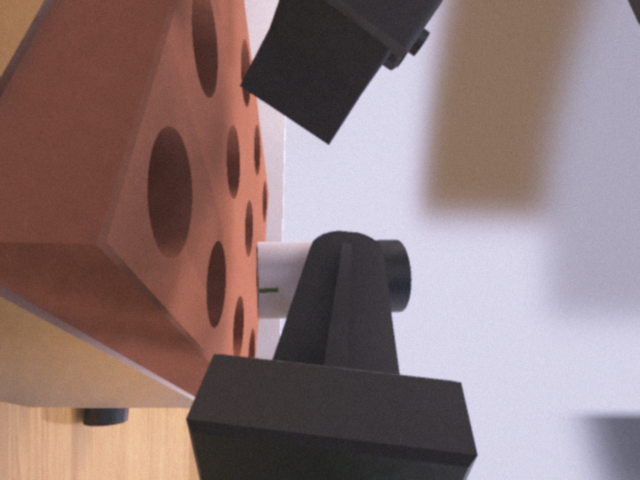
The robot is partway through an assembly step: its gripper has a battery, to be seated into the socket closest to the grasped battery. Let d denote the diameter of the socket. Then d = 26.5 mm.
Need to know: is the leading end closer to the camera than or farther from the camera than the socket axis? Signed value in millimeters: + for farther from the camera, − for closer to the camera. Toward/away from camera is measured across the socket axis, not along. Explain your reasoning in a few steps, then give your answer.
Leading end at (256, 280), socket at (217, 283)
Gap along the axis ≈ 10.6 mm
Pushed straight in, it lands at (225, 280)
Its miss has a component of 7.5 px farther from the camera
Scale that way ≈ 0.66 px/mm
Offset = 7.5 / 0.66 = 11.4 mm
Final answer: 11.4
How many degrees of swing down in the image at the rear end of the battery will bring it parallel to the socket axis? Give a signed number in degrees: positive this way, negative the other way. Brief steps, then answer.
Leading end at (256, 280)
50 mm back along its center line: (398, 275)
If it were straight, that would be at (404, 283)
The difference has a component of 8.2 px up in the image
At about 2.87 px/mm, that's 8.2 / 2.87 = 2.9 mm
Its rear end leans asin(2.9 / 50) = 3° that way, so its leading end points down in the image
Final answer: 3
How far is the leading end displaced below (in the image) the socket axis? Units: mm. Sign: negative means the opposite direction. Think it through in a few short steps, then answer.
Leading end at (256, 280), socket at (217, 283)
Gap along the axis ≈ 10.6 mm
Pushed straight in, it lands at (225, 280)
Its miss has a component of 3.6 px up in the image
Scale that way ≈ 3.14 px/mm
Offset = 3.6 / 3.14 = 1.1 mm
Final answer: -1.1
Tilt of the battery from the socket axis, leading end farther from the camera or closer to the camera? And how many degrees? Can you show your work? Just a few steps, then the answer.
If it were straight, the battery would be seen about 83° from end-on
It's seen about 91° from end-on
Its rear end leans 91 - 83 = 8° farther from the camera, so its leading end points closer to the camera
Final answer: 8° closer
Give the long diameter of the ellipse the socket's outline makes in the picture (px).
87
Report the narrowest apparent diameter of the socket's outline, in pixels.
19
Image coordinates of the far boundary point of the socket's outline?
(225, 283)
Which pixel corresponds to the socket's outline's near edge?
(206, 283)
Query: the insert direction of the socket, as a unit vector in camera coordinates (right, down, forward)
[-1.00, -0.02, -0.04]
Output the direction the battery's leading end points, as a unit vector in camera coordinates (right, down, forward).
[-0.98, 0.02, -0.18]
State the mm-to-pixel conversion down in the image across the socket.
3.3
